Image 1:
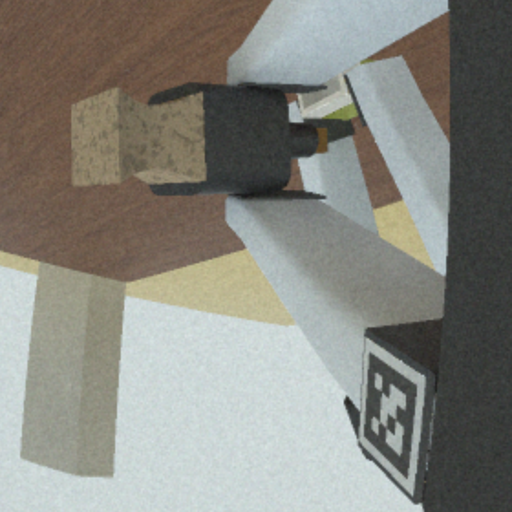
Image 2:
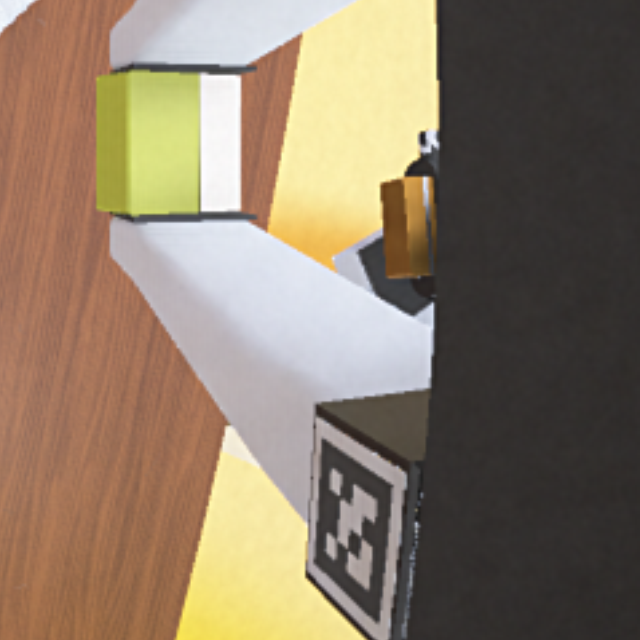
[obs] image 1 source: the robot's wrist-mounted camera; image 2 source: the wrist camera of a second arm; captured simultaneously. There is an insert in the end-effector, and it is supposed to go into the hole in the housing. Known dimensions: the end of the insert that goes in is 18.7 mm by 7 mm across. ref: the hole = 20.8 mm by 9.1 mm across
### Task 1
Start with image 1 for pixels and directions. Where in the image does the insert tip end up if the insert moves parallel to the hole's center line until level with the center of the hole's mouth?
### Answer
(364, 143)
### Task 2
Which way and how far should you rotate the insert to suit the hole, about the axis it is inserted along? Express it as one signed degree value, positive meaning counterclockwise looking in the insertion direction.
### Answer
+11°
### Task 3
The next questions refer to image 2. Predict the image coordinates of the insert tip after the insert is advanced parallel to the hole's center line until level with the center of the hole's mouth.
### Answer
(299, 235)
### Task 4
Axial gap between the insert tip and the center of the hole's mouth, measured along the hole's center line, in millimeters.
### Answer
23.6 mm
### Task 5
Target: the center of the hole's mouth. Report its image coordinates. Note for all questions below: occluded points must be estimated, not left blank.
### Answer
(220, 143)
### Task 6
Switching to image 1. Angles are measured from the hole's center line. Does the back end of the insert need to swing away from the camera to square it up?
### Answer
Yes
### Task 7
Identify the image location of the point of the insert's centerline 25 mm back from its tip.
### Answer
(236, 142)
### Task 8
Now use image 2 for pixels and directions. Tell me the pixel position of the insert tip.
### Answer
(394, 227)
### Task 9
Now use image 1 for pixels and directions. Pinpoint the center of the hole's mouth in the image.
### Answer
(319, 87)
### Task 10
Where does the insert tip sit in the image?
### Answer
(306, 143)
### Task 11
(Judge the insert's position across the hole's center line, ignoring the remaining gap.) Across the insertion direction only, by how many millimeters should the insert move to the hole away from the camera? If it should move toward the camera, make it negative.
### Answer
+23.5 mm
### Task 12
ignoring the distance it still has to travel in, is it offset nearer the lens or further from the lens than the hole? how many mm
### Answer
nearer the lens, 23.5 mm
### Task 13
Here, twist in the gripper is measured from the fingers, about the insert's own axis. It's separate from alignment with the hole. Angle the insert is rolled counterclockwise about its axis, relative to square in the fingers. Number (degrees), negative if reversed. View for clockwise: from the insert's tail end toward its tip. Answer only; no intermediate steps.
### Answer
5
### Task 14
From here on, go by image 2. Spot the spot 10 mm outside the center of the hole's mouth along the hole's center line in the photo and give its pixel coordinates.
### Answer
(261, 143)
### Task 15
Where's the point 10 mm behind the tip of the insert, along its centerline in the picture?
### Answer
(430, 227)
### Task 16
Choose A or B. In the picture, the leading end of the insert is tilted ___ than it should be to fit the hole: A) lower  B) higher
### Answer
B
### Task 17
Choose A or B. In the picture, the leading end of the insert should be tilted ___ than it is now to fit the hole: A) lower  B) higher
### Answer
A
